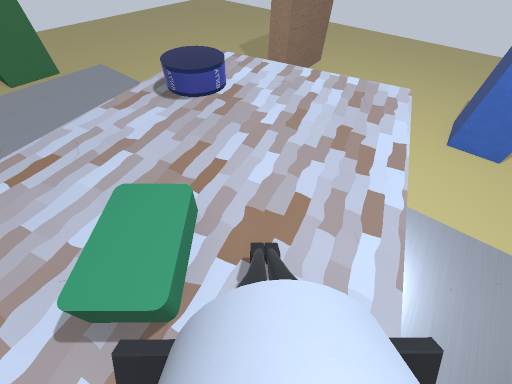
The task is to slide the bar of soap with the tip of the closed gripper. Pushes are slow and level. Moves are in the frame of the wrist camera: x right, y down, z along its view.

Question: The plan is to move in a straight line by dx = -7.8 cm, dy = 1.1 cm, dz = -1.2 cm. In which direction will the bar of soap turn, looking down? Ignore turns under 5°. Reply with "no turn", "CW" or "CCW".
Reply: CW

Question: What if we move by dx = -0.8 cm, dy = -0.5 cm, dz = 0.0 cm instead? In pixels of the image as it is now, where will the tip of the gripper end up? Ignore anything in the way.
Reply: (252, 240)

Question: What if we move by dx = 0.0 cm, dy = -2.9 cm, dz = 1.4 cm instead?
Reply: (263, 203)

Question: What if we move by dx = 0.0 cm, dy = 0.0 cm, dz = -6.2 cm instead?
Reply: (269, 284)

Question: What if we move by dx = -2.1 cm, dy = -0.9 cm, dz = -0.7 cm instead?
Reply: (232, 236)

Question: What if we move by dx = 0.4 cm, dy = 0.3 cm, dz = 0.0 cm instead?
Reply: (269, 252)
